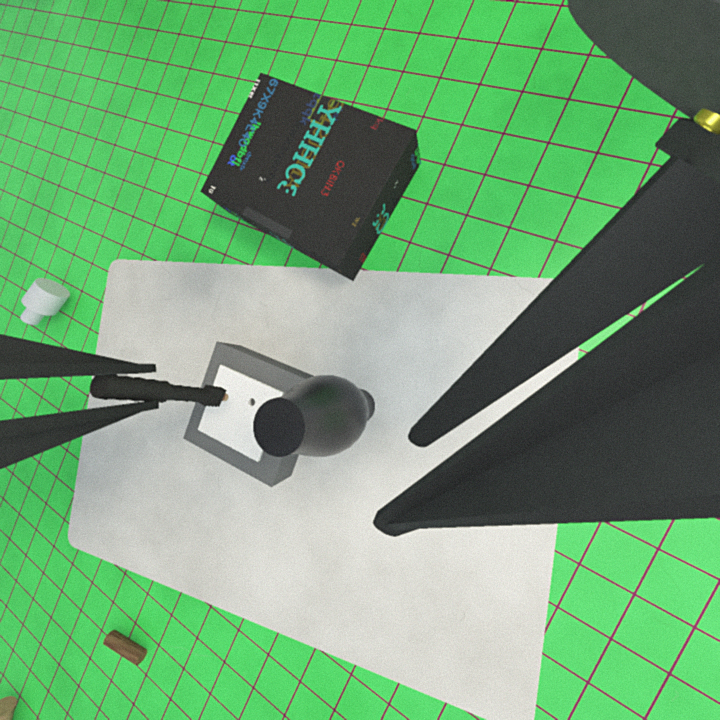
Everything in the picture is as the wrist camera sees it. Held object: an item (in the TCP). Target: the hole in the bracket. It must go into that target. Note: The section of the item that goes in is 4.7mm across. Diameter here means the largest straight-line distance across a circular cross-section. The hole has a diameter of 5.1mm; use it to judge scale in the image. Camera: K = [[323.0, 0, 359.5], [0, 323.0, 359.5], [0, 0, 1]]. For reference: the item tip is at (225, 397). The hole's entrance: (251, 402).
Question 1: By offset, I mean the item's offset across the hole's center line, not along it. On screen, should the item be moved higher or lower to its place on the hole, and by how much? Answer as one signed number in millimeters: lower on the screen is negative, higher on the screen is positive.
-4 mm
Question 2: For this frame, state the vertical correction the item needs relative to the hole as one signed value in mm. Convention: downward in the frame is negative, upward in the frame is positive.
-4 mm
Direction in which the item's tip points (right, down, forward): [0.28, 0.17, 0.94]
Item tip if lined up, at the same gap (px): (227, 404)
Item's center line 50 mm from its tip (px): (142, 389)
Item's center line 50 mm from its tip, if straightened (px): (141, 403)
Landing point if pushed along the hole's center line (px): (249, 395)
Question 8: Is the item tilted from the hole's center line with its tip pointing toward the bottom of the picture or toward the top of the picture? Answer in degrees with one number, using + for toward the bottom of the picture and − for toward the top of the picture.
6.3
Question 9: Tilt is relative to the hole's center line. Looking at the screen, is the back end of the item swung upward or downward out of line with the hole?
upward
